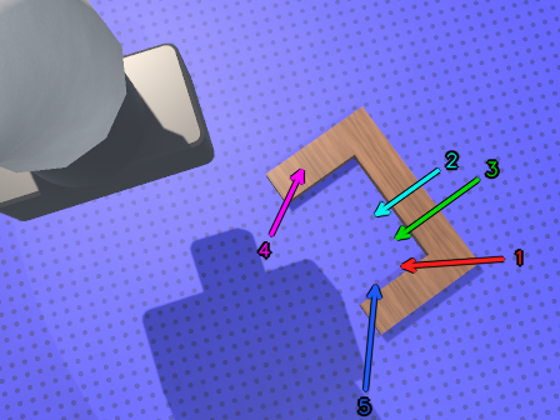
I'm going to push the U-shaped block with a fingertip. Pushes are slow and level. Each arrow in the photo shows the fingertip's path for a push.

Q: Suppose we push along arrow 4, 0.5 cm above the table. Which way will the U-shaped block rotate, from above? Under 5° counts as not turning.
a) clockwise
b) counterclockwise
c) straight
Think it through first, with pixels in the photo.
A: The push goes from [271, 234] to [301, 171].
In the photo, it goes mostly up.
The center of mass is at [382, 211].
The push's line passes left of the center of mass.
Pushing up, left of the center of mass, turns it clockwise.
Answer: a
